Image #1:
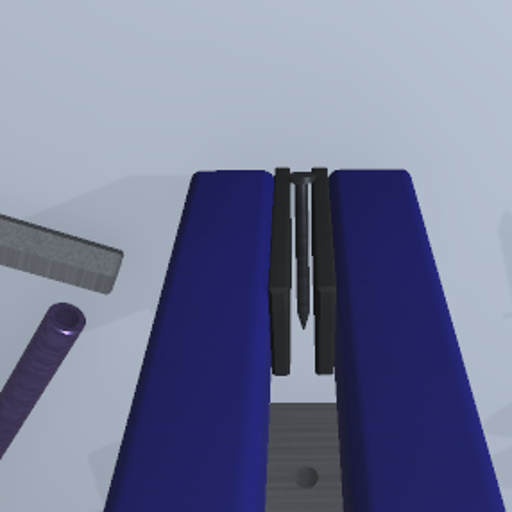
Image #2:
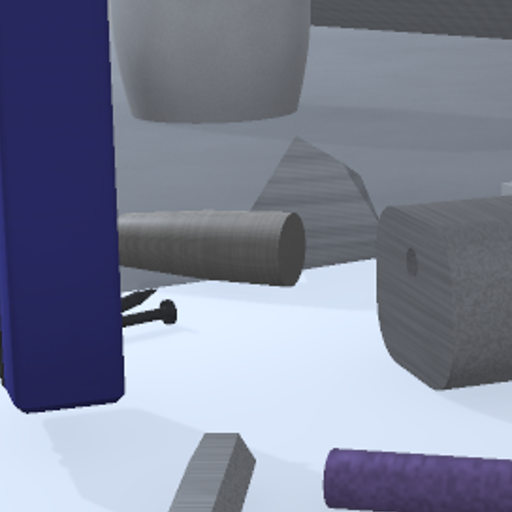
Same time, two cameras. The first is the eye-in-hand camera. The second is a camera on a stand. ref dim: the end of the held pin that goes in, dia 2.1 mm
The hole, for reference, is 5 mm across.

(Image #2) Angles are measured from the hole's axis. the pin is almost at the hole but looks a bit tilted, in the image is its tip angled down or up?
its tip is angled up.
